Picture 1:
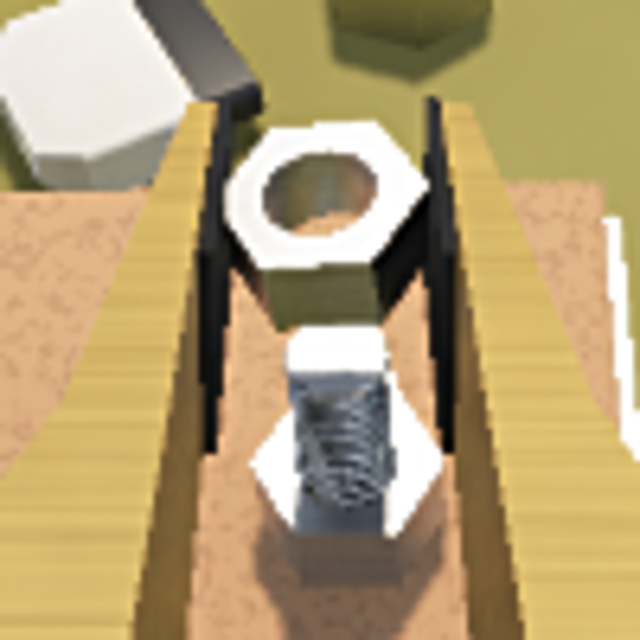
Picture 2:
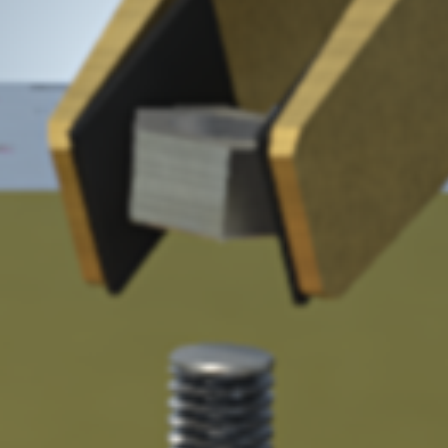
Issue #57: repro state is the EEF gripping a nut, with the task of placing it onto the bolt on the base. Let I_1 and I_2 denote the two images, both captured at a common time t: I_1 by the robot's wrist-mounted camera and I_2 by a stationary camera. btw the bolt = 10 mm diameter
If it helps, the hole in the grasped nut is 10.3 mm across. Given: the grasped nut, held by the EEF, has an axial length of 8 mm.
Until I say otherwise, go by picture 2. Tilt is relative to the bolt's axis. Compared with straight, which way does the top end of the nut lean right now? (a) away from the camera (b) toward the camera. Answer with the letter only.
b
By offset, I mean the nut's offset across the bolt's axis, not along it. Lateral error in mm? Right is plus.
-1 mm
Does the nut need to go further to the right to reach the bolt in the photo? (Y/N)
Y
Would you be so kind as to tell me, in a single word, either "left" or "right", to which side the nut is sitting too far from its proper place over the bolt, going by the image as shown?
left
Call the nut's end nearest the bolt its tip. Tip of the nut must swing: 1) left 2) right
2
